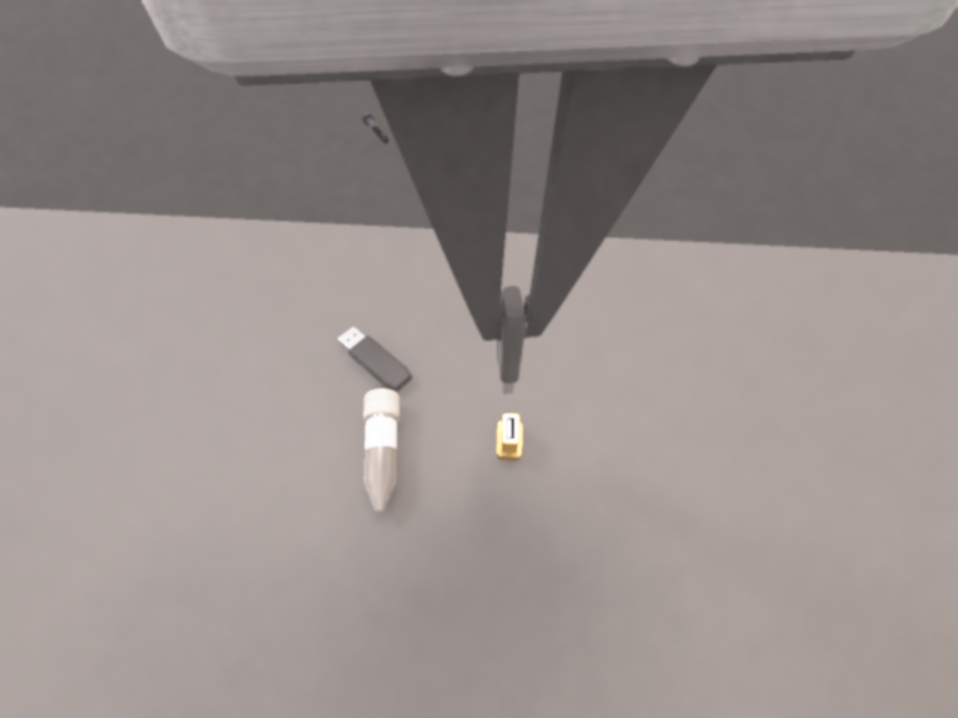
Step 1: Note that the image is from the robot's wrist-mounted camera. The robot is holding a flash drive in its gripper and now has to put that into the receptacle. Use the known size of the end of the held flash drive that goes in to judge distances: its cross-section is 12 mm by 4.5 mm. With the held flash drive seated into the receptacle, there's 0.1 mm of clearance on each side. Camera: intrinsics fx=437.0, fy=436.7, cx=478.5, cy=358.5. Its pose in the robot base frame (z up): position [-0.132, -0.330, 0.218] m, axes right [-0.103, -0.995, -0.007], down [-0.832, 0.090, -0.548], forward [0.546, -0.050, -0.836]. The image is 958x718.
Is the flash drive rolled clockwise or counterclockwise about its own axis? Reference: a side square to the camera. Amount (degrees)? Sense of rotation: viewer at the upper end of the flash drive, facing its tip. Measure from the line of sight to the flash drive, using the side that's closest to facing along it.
counterclockwise, 12.1 degrees
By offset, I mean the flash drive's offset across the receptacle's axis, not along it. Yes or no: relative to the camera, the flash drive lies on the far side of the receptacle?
Yes
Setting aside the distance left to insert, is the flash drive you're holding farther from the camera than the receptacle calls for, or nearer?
Farther
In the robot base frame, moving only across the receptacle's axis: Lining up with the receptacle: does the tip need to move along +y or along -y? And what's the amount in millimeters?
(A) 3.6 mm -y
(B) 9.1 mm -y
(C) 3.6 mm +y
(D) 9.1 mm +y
A
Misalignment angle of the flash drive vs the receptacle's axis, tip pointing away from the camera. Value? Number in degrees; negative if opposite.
0.0
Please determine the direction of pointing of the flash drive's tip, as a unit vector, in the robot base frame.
[0.00, 0.00, -1.00]
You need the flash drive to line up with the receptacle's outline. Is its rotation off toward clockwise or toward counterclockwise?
It's off toward counterclockwise.
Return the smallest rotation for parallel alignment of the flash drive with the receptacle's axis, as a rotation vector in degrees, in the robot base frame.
[0, 0, 0]
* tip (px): [506, 381]
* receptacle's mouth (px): [510, 428]
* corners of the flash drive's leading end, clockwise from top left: [499, 370], [509, 369], [513, 393], [502, 394]
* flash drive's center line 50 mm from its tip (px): [513, 304]
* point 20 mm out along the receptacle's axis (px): [513, 409]
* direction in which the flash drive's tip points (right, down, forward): [0.01, 0.55, 0.84]
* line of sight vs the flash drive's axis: 30.4 degrees
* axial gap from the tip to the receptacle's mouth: 40.0 mm
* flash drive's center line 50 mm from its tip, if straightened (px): [513, 304]
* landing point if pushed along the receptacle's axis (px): [502, 422]
